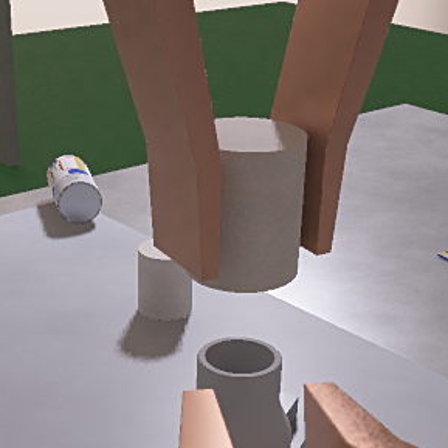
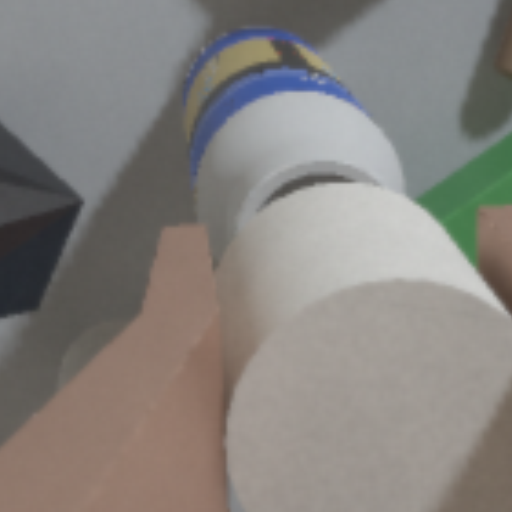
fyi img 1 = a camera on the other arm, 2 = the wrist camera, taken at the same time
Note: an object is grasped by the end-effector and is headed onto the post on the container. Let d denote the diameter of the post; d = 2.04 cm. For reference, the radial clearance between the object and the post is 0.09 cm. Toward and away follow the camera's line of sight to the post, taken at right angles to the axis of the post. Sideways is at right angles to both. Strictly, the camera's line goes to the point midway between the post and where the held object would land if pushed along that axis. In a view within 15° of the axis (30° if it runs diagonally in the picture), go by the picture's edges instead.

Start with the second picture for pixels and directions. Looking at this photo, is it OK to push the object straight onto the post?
No. Move the object 0.0008 m to the right. Then push it straight on.
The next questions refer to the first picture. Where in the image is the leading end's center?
[241, 269]
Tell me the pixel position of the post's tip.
[239, 356]
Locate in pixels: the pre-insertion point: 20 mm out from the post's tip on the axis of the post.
[243, 280]
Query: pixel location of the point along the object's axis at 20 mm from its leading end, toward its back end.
[244, 185]
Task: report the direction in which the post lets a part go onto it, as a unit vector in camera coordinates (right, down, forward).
[-0.02, 0.90, 0.44]
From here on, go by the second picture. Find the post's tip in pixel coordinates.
[320, 243]
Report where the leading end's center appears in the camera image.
[339, 308]
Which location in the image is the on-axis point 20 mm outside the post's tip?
[343, 297]
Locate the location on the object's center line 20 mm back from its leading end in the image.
[369, 381]
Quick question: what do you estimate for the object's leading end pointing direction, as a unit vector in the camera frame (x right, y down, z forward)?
[-0.07, -0.17, 0.98]
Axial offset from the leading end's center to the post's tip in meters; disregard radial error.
0.0230 m
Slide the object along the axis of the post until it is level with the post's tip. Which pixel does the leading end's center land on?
[313, 245]
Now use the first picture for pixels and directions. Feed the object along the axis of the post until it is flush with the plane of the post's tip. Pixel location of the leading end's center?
[237, 357]
